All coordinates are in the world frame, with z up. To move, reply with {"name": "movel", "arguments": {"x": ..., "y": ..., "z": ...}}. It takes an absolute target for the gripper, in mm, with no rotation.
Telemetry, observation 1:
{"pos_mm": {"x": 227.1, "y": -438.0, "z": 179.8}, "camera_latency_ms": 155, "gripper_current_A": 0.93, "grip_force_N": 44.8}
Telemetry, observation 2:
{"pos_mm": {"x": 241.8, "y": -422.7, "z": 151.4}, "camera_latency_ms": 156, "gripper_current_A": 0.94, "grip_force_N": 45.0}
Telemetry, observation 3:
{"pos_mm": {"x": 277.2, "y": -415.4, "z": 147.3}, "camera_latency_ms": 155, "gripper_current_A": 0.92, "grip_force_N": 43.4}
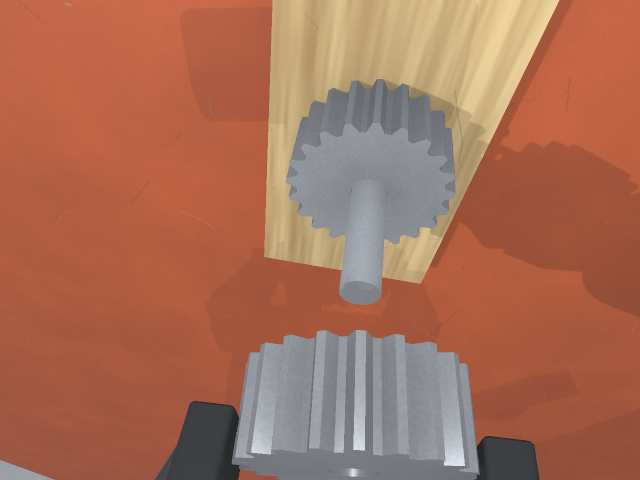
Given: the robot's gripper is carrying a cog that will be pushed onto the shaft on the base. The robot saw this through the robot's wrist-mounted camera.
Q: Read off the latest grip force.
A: 43.4 N
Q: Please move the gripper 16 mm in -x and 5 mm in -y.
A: {"name": "movel", "arguments": {"x": 261.2, "y": -420.4, "z": 147.3}}
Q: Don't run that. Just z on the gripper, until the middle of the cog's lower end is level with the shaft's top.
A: {"name": "movel", "arguments": {"x": 277.2, "y": -415.4, "z": 127.6}}
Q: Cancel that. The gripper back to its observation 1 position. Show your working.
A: Now at {"x": 277.2, "y": -415.4, "z": 147.3}
Move by {"x": -50.1, "y": -22.6, "z": 32.5}
x: 277.2 - 50.1 = 227.1
y: -415.4 - 22.6 = -438.0
z: 147.3 + 32.5 = 179.8
=> {"name": "movel", "arguments": {"x": 227.1, "y": -438.0, "z": 179.8}}
